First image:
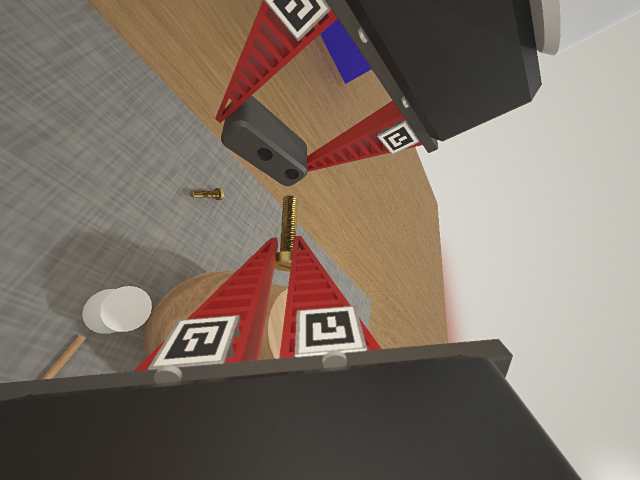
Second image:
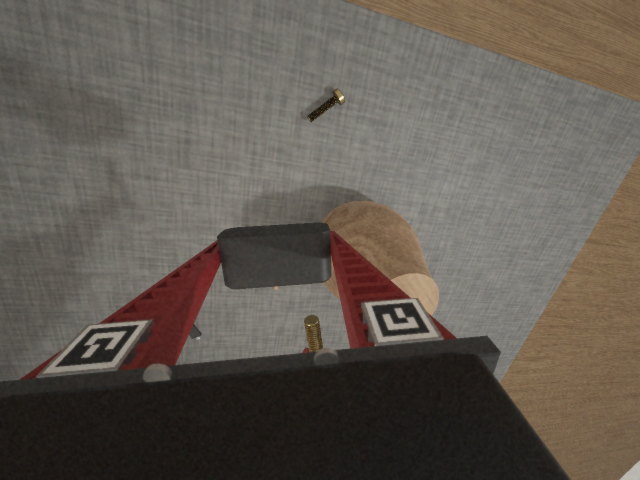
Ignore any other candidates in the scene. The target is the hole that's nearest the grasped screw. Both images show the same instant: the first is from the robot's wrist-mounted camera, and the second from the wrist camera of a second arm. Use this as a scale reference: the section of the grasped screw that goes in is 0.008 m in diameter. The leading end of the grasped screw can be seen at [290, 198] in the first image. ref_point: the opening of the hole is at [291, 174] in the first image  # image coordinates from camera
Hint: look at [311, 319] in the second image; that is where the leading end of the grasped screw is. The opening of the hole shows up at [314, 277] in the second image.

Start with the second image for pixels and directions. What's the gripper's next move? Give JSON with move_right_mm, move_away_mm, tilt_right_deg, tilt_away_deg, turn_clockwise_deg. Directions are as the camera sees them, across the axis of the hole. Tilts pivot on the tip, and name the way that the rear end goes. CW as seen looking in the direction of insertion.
{"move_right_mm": 2.7, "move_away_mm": 2.3, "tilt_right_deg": -4, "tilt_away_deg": -7, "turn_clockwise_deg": 0}
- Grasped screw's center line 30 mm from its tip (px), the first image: [287, 248]
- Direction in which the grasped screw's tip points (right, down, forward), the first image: [-0.01, -0.92, 0.40]
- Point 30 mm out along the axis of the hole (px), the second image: [317, 329]
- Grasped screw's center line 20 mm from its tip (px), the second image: [315, 348]
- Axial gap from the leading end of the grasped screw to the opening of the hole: 22.0 mm
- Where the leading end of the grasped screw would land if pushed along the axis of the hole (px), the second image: [308, 280]
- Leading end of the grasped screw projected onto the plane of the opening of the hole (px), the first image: [290, 169]
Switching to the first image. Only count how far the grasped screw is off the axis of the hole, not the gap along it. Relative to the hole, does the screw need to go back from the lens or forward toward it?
Back from the lens, 3.6 mm.
